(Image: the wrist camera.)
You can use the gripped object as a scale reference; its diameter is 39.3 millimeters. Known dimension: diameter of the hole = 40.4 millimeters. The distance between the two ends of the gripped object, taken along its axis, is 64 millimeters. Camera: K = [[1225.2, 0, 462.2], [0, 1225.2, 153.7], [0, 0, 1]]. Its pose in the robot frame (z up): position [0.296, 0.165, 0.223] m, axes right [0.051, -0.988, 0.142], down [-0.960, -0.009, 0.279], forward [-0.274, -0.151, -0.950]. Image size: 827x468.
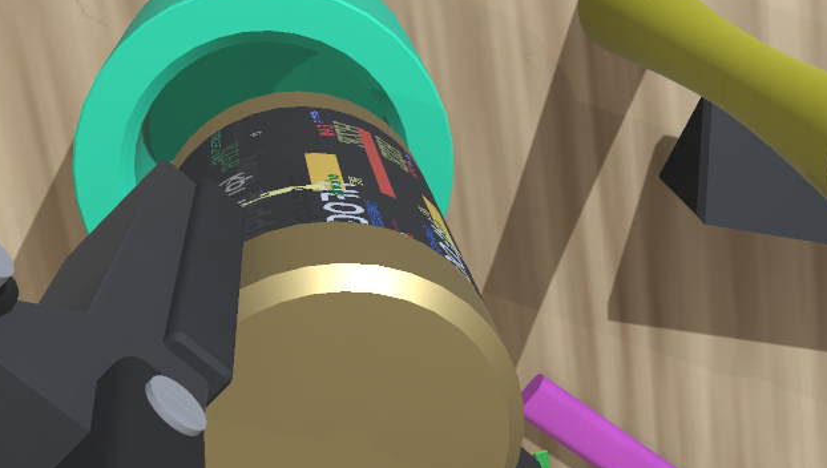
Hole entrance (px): (267, 172)
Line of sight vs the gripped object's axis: 22°
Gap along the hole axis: 10.5 mm
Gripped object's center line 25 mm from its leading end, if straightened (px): (296, 279)
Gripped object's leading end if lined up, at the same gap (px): (266, 193)
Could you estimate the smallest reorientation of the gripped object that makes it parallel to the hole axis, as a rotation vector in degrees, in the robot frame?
[-3, 3, 0]
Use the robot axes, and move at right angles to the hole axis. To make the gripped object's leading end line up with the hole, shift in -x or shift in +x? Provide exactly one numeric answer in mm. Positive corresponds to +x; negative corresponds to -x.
+3.4
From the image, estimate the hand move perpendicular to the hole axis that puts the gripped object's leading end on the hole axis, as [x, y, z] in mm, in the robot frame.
[3.4, 4.0, 0.0]
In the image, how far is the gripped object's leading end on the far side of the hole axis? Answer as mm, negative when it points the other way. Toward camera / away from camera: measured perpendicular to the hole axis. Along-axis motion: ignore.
+3.4
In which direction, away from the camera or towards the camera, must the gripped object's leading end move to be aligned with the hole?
Towards
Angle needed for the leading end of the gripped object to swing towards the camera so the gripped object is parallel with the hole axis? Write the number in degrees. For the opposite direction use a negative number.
-3
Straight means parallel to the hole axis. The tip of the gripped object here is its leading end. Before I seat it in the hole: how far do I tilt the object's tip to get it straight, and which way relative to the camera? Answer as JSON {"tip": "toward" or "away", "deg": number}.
{"tip": "away", "deg": 3}
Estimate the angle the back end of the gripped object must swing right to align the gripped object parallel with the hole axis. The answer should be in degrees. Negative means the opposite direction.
-3
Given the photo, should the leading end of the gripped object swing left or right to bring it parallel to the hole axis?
Right
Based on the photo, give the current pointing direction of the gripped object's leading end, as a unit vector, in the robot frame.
[0.05, 0.05, -1.00]
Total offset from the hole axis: 5.3 mm
